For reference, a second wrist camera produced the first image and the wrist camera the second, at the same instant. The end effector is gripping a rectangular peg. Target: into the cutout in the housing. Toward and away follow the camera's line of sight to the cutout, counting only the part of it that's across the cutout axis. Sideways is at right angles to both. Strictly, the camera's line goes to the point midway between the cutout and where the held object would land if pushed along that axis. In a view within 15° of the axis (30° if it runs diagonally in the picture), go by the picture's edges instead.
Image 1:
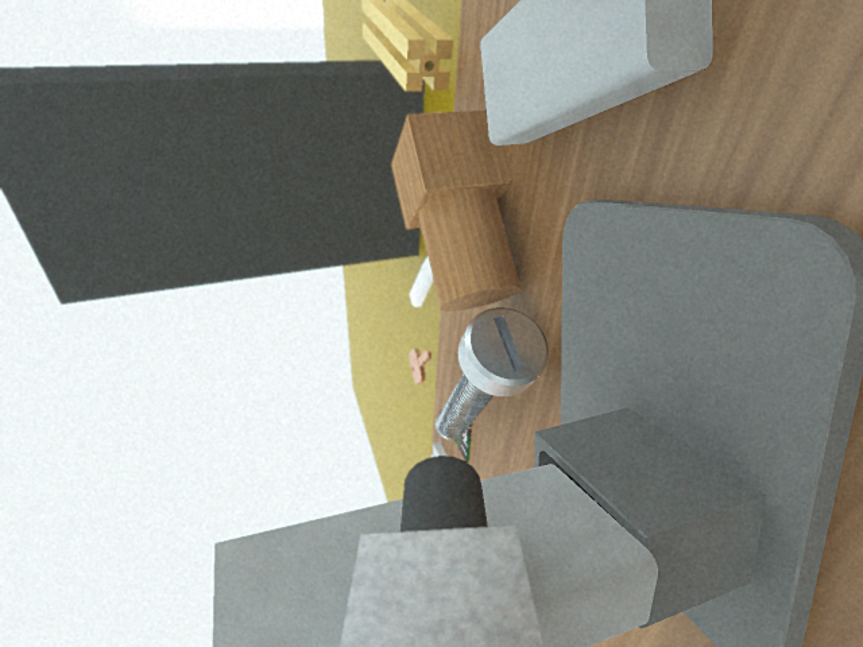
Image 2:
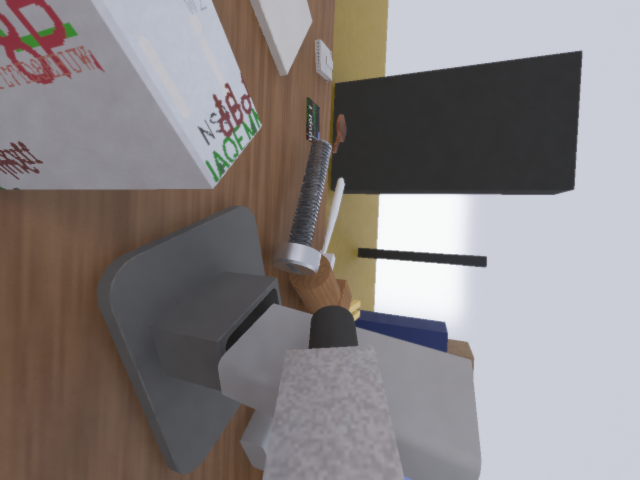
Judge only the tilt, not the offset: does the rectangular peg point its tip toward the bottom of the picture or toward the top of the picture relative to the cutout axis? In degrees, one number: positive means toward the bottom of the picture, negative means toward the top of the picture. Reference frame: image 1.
1
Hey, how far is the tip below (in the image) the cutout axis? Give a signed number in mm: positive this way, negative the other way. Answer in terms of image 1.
3.7
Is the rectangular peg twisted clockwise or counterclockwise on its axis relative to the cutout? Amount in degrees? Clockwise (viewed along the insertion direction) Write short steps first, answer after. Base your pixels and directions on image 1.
Across its tip, its midline runs from [544, 488] to [653, 597]
Matched to the cutout, that would run from [544, 489] to [653, 595]
So it's rolled about 1° clockwise
Answer: clockwise, 1°
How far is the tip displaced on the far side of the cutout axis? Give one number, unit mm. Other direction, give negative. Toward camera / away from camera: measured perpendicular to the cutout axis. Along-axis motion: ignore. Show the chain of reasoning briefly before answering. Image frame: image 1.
Image 1: tip at [591, 534], cutout at [579, 518]
Image 2: tip at [252, 344], cutout at [257, 328]
Let g be the gap along the axis, d the offset away from image 1's camera, and s the offset downward in image 1
s ≈ 3.7 mm
In image 1 it looks -0.9 mm out along the axis: 0.89 g + 0.45 d - 0.01 s = -0.9
In image 2 it looks 5.5 mm across the axis (down is positive): -1.0 d + 0.02 s = 5.5
Solving: g = 1.8 mm, d = -5.4 mm
Answer: -5.4
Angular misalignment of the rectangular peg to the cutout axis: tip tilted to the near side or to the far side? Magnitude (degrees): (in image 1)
far side, 6°
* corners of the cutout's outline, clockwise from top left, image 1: [538, 445], [636, 539], [631, 610], [539, 502]
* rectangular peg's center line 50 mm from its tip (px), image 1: [348, 609]
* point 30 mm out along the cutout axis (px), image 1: [450, 560]
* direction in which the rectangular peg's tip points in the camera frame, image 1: [0.93, -0.09, 0.36]
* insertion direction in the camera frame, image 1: [0.94, -0.17, 0.28]
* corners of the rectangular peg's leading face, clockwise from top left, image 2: [275, 300], [277, 332], [222, 399], [216, 361]
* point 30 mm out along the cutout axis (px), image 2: [333, 342]
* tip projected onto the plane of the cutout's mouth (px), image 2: [248, 343]
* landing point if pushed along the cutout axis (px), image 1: [598, 532]
